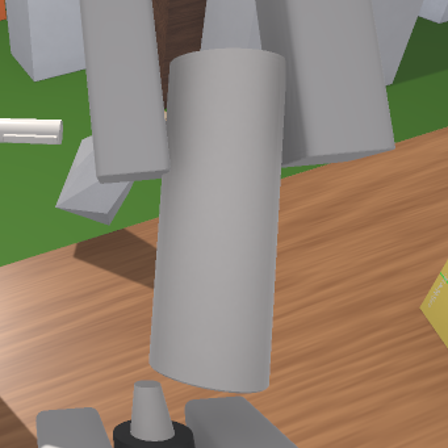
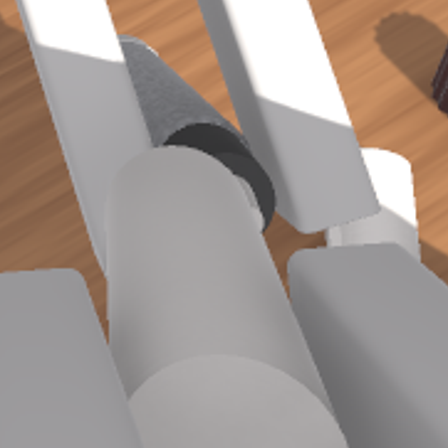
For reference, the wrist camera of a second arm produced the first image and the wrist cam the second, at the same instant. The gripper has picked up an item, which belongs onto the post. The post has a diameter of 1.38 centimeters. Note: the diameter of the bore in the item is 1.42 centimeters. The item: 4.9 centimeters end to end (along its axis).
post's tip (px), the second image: (246, 222)

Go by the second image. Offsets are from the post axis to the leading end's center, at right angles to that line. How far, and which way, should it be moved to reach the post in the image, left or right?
9.1 mm right
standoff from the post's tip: 2.2 mm
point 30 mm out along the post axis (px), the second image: (351, 346)
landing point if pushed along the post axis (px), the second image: (172, 208)
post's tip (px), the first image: (147, 383)
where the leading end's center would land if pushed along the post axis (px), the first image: (208, 388)
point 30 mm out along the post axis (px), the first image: (128, 199)
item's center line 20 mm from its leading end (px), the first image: (214, 243)
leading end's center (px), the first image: (206, 373)
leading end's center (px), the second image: (177, 215)

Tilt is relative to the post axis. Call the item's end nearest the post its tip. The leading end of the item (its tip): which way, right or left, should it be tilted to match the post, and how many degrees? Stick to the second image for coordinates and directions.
Left, 10°

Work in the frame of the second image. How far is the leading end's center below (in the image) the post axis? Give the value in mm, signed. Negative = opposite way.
-1.6
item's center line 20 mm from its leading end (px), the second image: (193, 291)

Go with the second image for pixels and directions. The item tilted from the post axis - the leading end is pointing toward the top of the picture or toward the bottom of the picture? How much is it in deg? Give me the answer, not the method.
1° up
